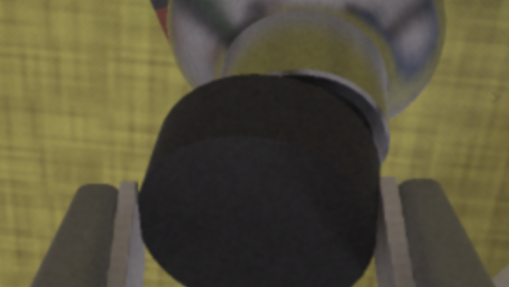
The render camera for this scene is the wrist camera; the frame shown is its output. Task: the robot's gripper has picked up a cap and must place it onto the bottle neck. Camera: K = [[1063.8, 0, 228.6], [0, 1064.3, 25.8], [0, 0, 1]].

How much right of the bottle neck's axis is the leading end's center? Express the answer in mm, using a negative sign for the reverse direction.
-3.9

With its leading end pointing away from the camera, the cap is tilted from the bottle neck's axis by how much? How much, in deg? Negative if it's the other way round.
0

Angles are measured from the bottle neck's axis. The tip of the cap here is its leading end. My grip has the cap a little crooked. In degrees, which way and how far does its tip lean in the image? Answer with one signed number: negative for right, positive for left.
-5°

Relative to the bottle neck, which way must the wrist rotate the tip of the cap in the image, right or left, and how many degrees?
Left, 5 degrees

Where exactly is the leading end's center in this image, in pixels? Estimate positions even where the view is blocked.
[267, 162]

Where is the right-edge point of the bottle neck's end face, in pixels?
[385, 147]

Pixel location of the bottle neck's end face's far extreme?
[296, 204]

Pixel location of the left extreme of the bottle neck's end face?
[216, 137]

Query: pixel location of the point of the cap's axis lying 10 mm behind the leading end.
[255, 221]

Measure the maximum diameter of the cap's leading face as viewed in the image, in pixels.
225 px

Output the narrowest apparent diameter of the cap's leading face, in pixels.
167 px

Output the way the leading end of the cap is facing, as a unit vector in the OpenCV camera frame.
[0.16, -0.56, 0.81]

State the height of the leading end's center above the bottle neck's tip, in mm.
3.8 mm

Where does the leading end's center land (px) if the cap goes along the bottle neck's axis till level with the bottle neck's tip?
[268, 142]
